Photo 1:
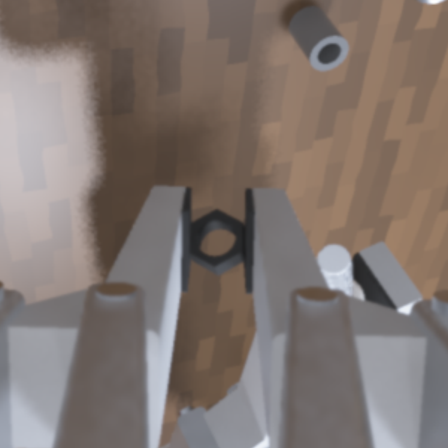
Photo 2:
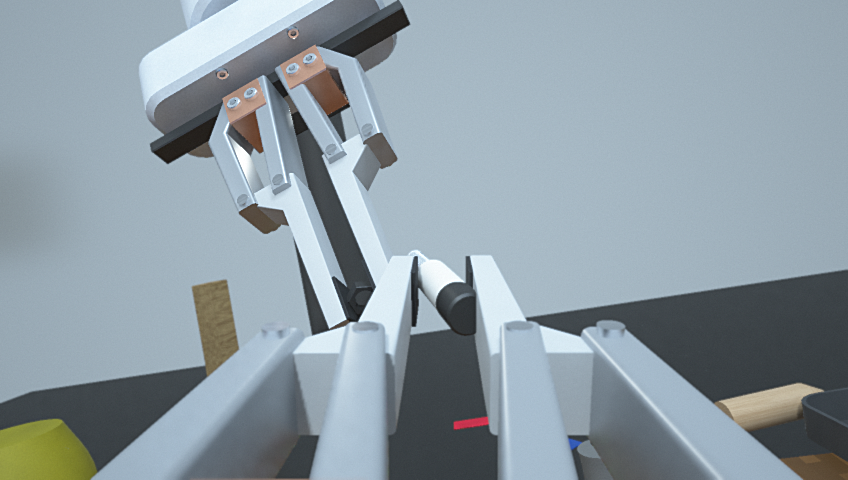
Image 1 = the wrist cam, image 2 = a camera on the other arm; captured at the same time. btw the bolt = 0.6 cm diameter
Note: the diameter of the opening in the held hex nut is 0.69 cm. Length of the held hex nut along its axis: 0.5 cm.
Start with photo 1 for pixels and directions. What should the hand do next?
Tilt the held hex nut's back end 3° away from the viewer, pivoting on its leading end. Move the held hex nut 19 mm to the right and 8 mm toward the viewer. Then slide it straight on.
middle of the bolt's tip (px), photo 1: (333, 259)
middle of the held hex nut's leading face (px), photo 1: (219, 247)
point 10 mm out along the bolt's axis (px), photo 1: (331, 236)
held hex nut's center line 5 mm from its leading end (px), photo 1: (215, 237)
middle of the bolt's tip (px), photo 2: (415, 259)
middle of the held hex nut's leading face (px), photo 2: (365, 300)
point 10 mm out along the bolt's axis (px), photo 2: (408, 252)
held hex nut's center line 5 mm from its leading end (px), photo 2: (363, 295)
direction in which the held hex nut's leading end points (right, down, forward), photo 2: [0.25, 0.25, -0.94]
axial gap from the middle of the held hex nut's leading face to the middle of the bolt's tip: 0 mm
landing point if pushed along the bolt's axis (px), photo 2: (365, 301)
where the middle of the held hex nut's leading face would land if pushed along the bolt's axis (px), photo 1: (220, 248)
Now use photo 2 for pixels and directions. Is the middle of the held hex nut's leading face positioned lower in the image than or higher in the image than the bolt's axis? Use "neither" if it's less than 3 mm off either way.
lower
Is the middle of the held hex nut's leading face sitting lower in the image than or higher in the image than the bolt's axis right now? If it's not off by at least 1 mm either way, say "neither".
lower
